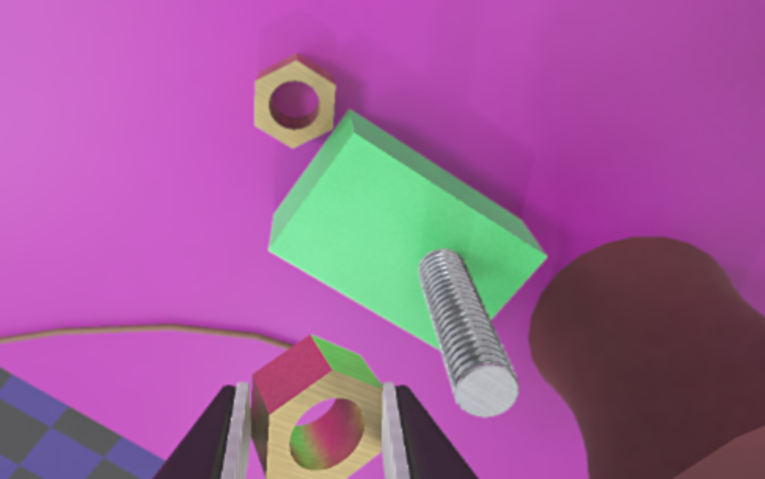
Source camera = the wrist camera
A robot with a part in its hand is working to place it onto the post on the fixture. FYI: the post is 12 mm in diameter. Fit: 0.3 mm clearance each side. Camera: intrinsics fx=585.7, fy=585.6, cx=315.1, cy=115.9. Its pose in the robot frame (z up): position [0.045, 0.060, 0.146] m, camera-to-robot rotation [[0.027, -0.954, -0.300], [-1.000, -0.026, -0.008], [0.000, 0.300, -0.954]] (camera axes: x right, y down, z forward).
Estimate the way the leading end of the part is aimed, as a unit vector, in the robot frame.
[-0.09, 0.35, -0.93]

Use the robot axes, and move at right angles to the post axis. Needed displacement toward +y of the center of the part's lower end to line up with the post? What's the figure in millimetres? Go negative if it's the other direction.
-32.9

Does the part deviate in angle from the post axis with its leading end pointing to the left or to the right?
left

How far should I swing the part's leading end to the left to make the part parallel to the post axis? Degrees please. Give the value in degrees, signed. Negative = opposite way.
-21

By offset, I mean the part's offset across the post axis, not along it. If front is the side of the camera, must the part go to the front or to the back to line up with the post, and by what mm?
To the back, 10.9 mm.

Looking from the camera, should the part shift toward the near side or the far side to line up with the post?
Far side

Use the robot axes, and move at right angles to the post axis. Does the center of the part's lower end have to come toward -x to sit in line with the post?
yes

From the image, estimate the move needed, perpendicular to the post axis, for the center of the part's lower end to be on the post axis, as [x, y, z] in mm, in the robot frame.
[-4.0, -32.9, 0.0]

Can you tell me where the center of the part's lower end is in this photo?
(305, 392)

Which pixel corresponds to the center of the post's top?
(487, 392)

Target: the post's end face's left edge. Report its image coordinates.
(455, 397)

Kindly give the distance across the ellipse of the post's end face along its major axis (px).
64

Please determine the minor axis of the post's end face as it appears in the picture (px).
51

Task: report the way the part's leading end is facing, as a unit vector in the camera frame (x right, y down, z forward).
[-0.35, -0.21, 0.91]

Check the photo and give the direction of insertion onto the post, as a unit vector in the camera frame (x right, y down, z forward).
[0.00, -0.30, 0.95]

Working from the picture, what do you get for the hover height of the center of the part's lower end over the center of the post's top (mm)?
5.2

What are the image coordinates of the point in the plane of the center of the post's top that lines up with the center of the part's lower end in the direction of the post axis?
(306, 370)

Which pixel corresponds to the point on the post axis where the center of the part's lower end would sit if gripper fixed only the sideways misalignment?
(496, 415)
